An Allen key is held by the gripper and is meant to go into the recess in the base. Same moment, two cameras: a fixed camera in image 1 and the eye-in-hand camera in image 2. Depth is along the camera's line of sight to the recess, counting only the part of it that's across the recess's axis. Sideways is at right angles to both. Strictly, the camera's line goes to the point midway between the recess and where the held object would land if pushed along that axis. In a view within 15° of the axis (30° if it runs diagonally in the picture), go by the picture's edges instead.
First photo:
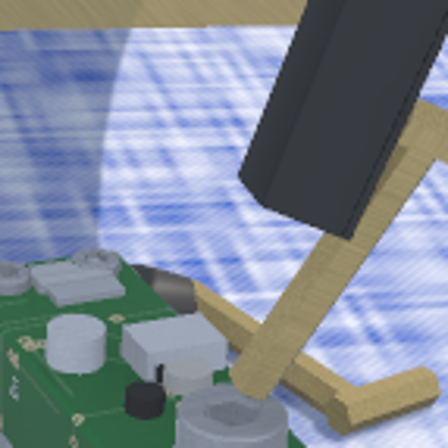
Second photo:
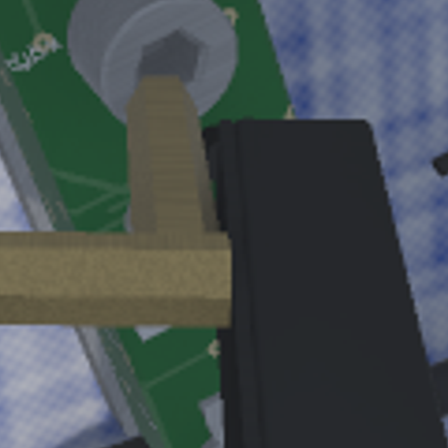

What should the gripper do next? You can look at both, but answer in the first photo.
Swing the Allen key's tail end 24 degrees left and 10 degrees to the far side, pivoting on its leading end. Twist it 22 degrees counterclockwise, as seen from its tail end. Shift the Allen key 1.6 mm left and 2.4 mm to the near side. Then guide it straight in.
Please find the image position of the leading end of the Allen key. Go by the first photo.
(249, 383)
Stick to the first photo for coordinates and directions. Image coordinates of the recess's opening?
(233, 410)
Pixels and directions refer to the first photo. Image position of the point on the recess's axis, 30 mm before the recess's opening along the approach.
(252, 171)
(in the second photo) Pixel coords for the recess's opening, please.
(171, 67)
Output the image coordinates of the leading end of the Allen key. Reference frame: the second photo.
(160, 104)
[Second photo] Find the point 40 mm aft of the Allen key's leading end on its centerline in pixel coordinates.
(181, 279)
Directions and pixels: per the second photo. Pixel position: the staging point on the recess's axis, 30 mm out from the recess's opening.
(342, 252)
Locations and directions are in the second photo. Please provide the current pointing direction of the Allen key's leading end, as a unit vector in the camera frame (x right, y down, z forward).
[0.02, -0.23, 0.97]
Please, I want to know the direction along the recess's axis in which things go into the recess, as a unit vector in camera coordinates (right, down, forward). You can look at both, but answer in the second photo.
[-0.35, -0.42, 0.84]
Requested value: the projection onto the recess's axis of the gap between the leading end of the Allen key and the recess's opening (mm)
2.4 mm
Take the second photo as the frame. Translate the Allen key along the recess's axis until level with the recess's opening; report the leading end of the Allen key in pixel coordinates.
(149, 92)
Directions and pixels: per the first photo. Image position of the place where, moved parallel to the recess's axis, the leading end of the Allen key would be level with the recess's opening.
(248, 401)
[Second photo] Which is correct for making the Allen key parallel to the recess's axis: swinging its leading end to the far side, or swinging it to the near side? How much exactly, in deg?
near side, 24 degrees
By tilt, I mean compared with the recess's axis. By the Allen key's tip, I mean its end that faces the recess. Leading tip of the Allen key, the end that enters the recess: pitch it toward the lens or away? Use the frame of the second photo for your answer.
Toward the lens
